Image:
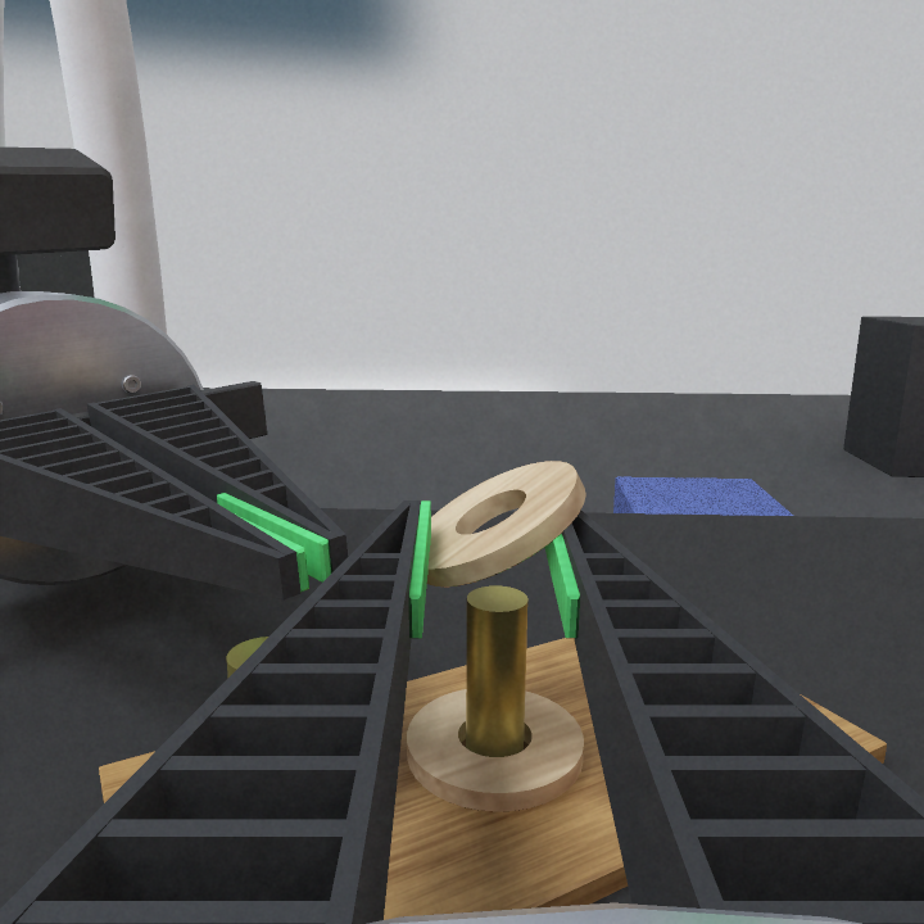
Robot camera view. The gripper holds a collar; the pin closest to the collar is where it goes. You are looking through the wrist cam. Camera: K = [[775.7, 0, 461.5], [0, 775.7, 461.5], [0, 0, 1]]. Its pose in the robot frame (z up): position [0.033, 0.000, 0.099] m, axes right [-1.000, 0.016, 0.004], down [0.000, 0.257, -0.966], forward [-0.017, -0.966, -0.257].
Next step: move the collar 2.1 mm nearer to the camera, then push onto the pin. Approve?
No. Tilt the collar's back end 28 degrees to the right and 5 degrees further from the camera, pivoting on its leading end. Then make that move, and guide it straight on.

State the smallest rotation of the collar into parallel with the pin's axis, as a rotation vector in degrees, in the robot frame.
[3, -28, 0]

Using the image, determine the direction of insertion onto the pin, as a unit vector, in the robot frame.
[0.00, 0.00, -1.00]

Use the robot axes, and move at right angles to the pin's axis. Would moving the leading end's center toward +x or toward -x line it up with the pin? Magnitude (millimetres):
+x, 0.5 mm
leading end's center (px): [500, 529]
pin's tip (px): [497, 598]
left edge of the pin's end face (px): [466, 597]
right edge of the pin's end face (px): [527, 599]
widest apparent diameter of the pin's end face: 61 px
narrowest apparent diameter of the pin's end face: 26 px
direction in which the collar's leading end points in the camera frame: [0.46, 0.84, 0.28]
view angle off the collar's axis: 68 degrees
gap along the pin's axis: 12.7 mm
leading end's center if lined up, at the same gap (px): [498, 533]
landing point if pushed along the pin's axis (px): [499, 593]
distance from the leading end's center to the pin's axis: 2.2 mm
